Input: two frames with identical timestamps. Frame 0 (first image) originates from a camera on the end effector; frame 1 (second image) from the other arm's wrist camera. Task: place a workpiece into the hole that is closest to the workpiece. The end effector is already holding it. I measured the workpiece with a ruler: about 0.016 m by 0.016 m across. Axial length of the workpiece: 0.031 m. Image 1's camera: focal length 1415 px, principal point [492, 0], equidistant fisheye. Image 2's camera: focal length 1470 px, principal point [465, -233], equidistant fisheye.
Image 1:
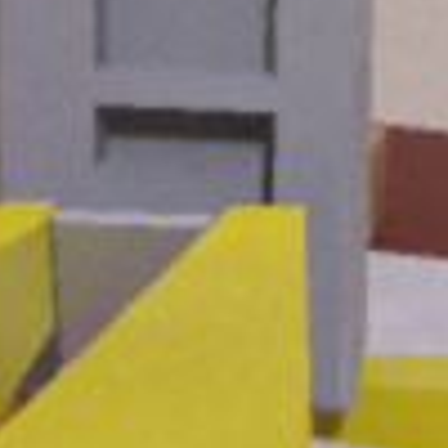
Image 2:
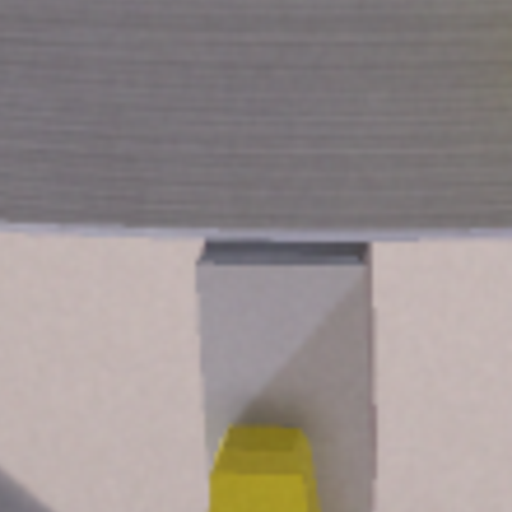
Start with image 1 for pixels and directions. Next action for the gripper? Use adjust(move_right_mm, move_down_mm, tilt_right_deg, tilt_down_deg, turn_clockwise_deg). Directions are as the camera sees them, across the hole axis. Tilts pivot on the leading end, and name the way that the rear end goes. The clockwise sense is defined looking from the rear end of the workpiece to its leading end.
adjust(-1.9, -0.8, 0, 0, 1)
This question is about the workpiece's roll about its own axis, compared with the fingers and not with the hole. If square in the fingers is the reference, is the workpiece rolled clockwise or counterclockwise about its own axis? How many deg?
Clockwise, 1°
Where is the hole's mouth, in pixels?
[183, 199]
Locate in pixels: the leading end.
[192, 215]
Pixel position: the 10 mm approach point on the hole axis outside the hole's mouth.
[166, 220]
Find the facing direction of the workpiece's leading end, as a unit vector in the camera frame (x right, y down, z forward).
[-0.02, -0.10, 0.99]
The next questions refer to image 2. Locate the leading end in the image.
[287, 230]
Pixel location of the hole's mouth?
[280, 179]
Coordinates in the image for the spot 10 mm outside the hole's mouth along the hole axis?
[283, 273]
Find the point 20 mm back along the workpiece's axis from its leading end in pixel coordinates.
[294, 411]
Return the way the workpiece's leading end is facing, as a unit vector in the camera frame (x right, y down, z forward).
[0.00, -1.00, -0.01]
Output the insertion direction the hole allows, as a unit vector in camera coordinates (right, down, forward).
[0.00, -1.00, -0.01]
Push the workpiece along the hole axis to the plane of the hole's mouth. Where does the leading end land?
[285, 185]
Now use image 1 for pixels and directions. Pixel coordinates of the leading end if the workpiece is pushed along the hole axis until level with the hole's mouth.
[199, 205]
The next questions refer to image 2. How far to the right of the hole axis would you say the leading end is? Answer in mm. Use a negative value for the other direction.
1
